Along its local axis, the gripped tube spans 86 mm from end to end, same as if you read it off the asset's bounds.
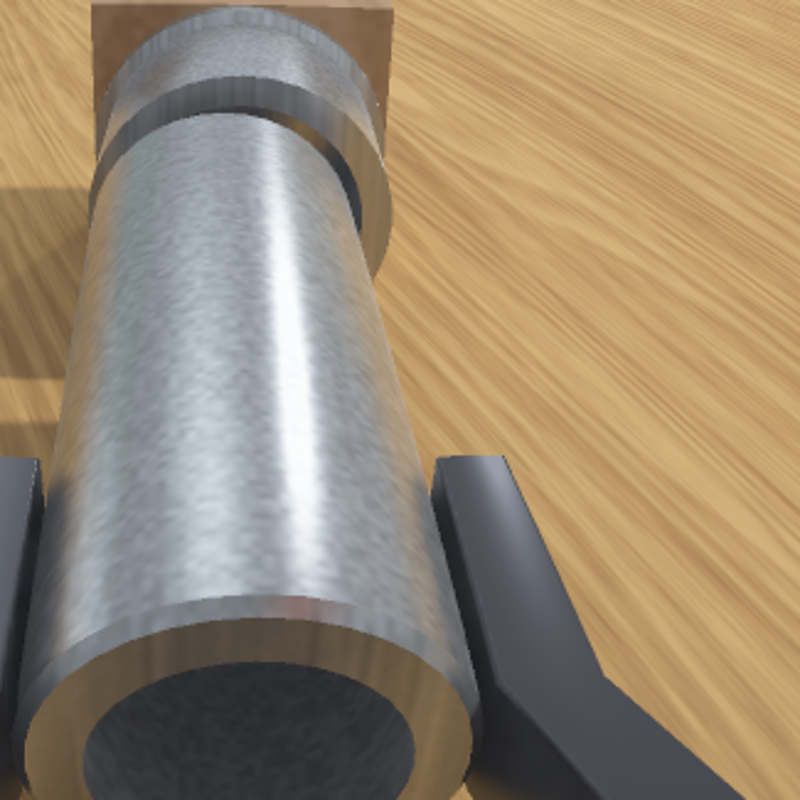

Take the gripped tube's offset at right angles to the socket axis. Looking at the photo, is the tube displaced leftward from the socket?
Yes

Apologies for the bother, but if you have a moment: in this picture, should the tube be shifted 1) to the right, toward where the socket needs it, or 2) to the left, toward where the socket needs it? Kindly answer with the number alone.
1

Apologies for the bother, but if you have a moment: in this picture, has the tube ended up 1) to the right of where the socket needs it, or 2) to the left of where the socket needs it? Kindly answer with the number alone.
2

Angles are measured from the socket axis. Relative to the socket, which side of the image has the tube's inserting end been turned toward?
Left

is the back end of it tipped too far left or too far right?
right

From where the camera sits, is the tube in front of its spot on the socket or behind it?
in front

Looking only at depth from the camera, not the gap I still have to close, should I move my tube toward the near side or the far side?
Toward the far side.

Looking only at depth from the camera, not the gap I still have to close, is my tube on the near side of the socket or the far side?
It's on the near side.
